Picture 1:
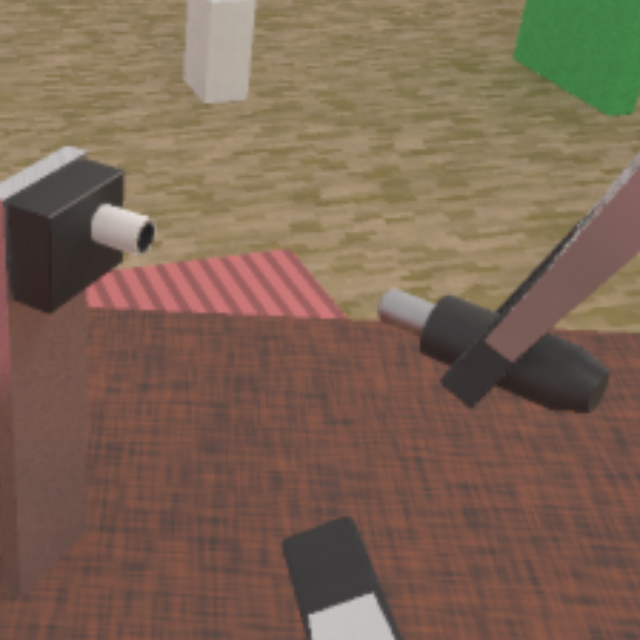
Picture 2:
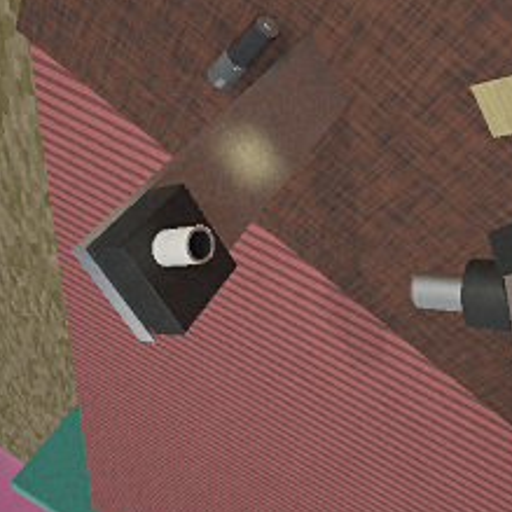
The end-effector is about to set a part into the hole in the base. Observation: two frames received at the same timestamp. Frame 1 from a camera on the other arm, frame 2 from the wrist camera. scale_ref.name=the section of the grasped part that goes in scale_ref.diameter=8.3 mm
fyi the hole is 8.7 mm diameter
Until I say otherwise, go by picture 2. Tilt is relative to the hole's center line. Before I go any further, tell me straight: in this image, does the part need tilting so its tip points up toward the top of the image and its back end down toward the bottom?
No
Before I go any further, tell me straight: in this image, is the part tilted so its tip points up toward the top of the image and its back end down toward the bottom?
Yes
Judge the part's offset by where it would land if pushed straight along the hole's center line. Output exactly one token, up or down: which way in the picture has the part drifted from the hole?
down
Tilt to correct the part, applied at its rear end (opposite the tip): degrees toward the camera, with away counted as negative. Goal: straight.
5°
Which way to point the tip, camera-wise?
Away from the camera.
